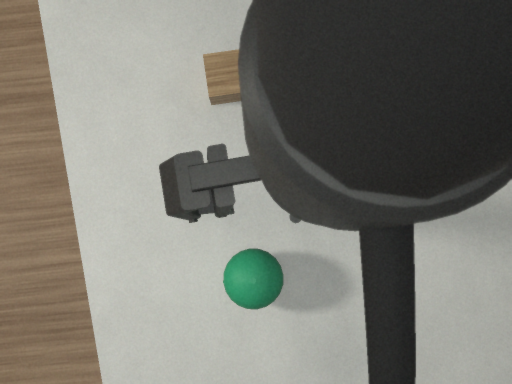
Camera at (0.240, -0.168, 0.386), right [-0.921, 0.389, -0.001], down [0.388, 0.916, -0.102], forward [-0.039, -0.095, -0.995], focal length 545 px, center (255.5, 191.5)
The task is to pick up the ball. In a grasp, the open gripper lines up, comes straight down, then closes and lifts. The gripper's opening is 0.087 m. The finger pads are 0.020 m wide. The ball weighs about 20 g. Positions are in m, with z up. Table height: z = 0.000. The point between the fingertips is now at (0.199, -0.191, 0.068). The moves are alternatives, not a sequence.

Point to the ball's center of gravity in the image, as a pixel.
(253, 278)

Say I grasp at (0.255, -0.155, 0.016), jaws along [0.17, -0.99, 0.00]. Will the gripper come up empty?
No

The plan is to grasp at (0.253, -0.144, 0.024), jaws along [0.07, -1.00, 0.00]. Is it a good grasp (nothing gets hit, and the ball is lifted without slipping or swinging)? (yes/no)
yes

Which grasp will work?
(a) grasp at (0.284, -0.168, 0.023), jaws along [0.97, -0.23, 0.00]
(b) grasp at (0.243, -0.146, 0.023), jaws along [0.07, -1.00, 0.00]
(b)
